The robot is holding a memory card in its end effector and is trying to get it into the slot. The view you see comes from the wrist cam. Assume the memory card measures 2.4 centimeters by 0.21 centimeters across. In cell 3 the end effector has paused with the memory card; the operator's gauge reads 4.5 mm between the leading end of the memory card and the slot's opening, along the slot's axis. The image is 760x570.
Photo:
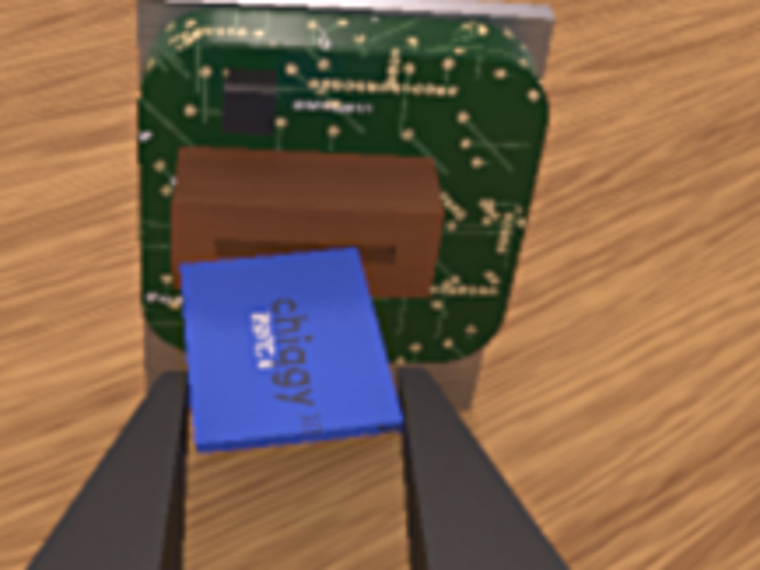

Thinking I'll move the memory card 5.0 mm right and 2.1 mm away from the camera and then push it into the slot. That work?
Not yet. Swing the memory card's back end 7 degrees left, pivoting on its leading end. Roll it 5 degrees clockwise, as seen from its back end. Then make that move, and guide it straight in.

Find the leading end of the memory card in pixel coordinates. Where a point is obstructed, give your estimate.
(269, 261)

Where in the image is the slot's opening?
(305, 252)

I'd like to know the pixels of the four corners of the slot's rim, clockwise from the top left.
(215, 239), (395, 246), (393, 265), (215, 257)

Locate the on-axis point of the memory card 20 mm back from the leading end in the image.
(287, 365)

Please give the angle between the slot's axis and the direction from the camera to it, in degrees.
39 degrees

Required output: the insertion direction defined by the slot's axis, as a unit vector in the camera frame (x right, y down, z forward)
[-0.01, -0.52, 0.85]

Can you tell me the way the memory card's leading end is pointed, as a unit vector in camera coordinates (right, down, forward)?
[-0.13, -0.53, 0.84]

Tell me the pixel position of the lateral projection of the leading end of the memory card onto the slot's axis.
(305, 273)

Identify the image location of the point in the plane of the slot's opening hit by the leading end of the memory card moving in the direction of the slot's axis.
(269, 241)
